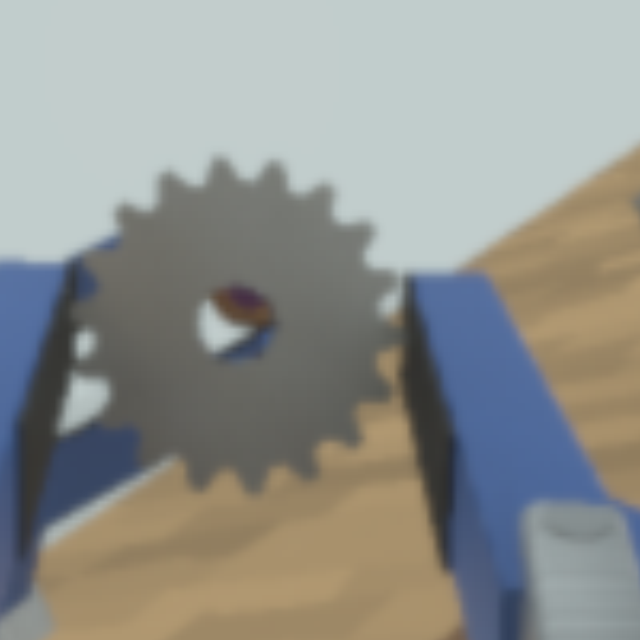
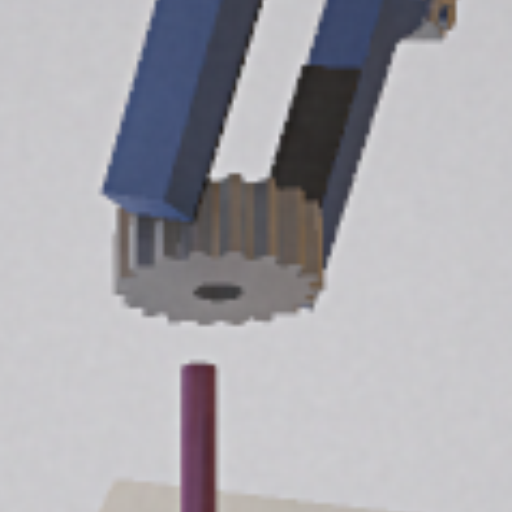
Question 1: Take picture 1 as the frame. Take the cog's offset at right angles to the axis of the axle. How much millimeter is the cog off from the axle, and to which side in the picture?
1 mm to the left

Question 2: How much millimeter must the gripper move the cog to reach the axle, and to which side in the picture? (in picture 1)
1 mm to the right

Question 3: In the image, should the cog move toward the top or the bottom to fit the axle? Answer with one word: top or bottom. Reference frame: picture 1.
top
